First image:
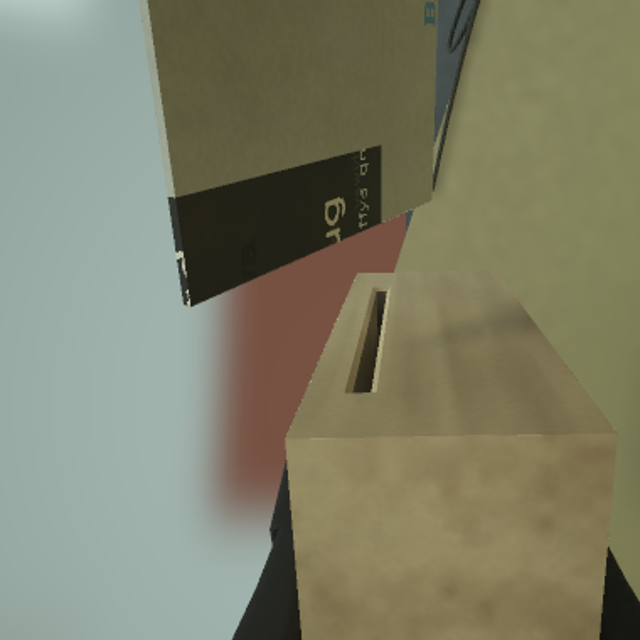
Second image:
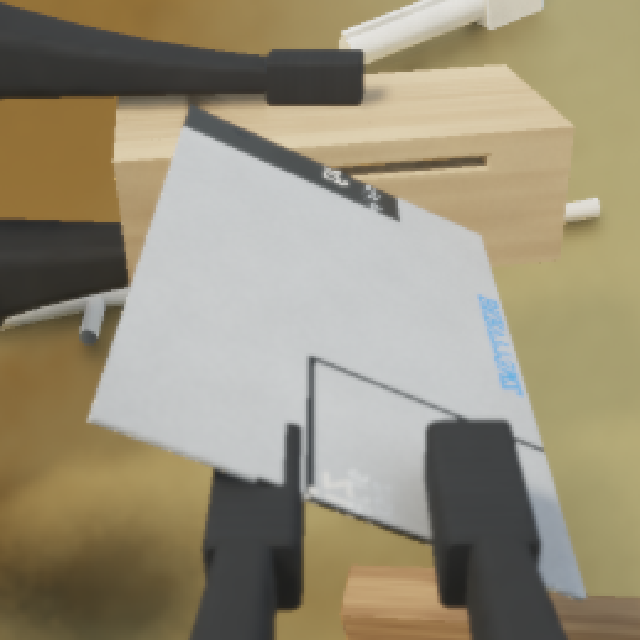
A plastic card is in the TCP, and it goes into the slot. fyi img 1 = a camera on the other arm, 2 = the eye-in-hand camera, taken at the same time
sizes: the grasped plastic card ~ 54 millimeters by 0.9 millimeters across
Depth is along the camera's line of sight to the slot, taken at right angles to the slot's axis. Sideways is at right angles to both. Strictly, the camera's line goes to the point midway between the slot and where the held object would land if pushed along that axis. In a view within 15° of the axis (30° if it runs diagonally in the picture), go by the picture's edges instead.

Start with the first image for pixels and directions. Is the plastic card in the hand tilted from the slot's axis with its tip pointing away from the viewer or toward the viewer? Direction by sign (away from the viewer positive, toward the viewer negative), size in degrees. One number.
9
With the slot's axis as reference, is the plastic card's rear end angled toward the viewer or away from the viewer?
Toward
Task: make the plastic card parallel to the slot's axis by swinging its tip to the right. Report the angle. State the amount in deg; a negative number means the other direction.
1
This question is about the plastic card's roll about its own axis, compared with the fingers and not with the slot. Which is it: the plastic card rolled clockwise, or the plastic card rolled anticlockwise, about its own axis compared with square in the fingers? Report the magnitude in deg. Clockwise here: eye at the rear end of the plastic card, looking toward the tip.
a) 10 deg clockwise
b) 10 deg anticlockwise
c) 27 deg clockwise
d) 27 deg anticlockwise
c
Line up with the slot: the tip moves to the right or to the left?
Right
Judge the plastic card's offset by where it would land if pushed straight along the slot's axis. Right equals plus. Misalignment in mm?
-4.2 mm
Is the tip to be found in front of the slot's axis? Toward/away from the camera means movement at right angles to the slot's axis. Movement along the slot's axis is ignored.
Yes
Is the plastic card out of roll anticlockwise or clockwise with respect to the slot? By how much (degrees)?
Clockwise, 27 deg
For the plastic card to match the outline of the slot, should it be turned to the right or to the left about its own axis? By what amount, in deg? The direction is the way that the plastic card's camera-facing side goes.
Right, 27 deg
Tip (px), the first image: (337, 241)
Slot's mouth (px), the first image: (374, 324)
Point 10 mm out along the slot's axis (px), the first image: (371, 248)
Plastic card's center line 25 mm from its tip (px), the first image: (329, 13)
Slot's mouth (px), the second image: (338, 173)
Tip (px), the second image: (339, 173)
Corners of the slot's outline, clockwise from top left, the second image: (186, 180), (485, 157), (484, 166), (187, 190)
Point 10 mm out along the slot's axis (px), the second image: (347, 194)
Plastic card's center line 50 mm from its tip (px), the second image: (345, 327)
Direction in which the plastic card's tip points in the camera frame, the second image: [0.01, -0.56, 0.83]
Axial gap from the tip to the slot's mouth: 11.1 mm
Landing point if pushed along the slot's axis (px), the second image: (329, 151)
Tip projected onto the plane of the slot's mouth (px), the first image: (342, 327)
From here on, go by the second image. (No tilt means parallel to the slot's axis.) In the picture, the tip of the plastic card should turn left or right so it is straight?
left
